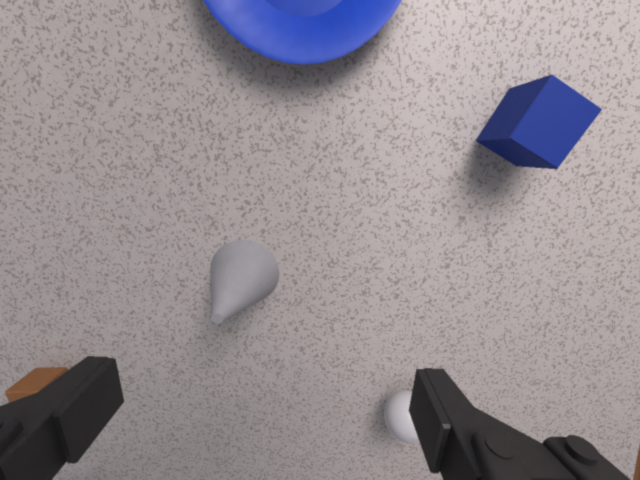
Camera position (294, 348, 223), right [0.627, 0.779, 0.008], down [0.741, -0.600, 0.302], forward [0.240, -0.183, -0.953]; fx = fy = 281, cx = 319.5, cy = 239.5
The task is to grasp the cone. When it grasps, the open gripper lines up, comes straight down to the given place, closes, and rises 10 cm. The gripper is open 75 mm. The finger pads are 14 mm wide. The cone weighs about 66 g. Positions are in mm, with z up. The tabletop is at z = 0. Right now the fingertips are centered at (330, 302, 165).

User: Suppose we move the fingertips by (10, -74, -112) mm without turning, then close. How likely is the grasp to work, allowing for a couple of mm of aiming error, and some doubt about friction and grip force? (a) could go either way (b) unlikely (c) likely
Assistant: a
